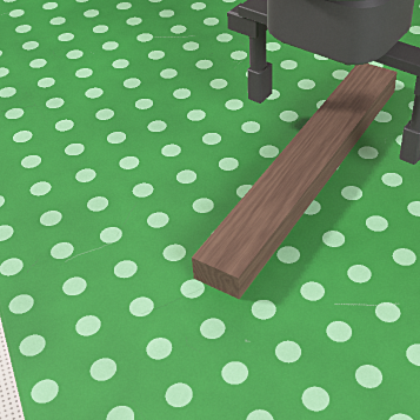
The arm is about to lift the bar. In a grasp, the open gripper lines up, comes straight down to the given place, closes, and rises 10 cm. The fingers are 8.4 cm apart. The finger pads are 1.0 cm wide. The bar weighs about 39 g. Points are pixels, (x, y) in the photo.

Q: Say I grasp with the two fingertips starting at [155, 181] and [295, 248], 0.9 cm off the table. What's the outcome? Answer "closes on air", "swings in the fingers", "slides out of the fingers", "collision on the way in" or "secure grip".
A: secure grip
